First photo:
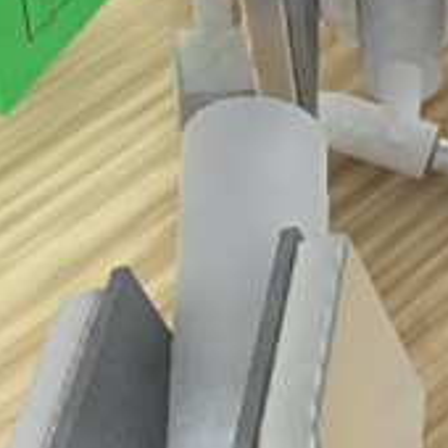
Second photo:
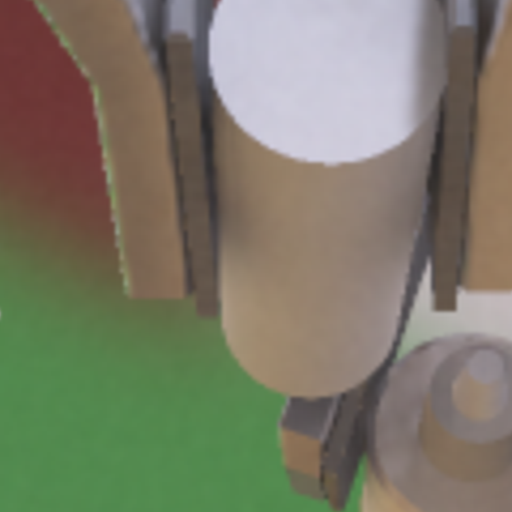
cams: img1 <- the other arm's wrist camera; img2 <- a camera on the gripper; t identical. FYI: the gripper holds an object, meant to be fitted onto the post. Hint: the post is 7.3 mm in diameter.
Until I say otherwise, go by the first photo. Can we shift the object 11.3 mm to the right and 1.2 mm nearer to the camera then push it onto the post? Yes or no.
Yes. It's already straight, so go ahead.
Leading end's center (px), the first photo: (254, 141)
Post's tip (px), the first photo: (402, 132)
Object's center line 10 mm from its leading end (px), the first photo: (253, 247)
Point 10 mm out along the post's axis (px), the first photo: (403, 239)
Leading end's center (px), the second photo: (310, 314)
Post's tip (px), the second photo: (485, 366)
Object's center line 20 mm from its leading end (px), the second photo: (319, 187)
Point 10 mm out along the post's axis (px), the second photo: (497, 312)
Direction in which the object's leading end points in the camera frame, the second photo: [-0.02, 0.17, 0.99]
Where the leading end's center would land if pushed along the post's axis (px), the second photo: (310, 316)
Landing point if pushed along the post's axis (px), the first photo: (254, 138)
